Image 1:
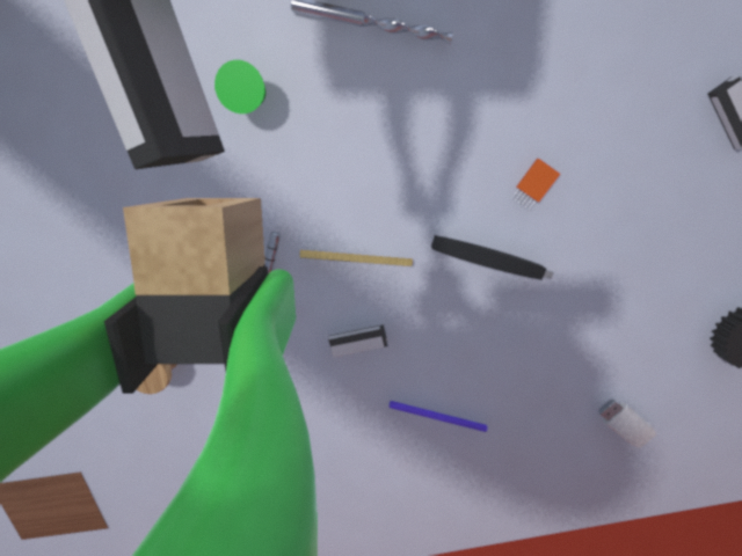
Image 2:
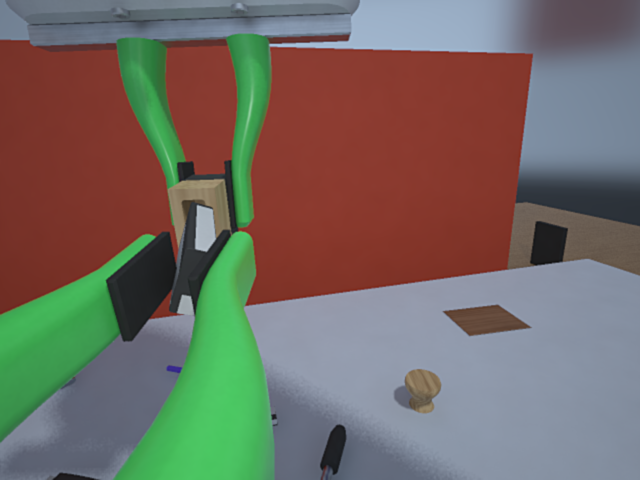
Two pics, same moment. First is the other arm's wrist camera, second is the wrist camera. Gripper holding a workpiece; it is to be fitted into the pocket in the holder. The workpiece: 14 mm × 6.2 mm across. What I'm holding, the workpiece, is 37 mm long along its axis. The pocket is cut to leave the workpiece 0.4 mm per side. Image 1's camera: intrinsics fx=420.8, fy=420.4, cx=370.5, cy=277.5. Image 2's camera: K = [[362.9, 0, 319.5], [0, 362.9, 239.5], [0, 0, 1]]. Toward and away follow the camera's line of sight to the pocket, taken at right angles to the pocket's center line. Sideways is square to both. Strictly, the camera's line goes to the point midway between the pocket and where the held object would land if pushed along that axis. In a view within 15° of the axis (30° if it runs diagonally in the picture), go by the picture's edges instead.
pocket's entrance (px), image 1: (202, 201)
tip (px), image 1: (183, 160)
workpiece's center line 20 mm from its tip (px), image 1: (130, 25)
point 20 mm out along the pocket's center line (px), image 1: (189, 69)
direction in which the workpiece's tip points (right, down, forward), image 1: [0.28, 0.93, 0.24]
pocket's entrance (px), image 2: (196, 223)
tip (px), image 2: (196, 227)
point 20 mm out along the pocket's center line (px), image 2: (172, 247)
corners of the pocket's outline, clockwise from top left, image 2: (180, 200), (204, 199), (211, 245), (188, 246)
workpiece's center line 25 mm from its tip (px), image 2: (194, 259)
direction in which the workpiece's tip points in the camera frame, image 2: [-0.29, -0.33, 0.90]
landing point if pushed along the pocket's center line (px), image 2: (202, 220)
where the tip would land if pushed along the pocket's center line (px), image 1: (187, 202)
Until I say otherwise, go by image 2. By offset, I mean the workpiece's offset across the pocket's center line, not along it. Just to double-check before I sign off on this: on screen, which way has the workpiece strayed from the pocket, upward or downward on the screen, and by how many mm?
Upward, 1 mm
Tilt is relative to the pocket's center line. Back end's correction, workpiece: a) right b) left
b
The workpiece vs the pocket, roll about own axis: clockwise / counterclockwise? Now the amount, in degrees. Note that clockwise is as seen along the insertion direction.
clockwise, 23 degrees
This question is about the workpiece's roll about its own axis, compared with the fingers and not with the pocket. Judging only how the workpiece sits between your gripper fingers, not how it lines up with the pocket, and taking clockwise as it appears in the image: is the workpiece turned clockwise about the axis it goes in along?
Yes
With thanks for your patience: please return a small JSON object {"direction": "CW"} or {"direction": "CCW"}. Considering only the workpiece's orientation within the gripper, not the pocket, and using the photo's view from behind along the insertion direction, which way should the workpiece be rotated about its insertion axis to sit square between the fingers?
{"direction": "CCW"}
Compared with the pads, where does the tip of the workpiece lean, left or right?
left
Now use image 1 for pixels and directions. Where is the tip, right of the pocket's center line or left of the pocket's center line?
left
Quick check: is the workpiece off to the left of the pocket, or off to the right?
It's off to the left.
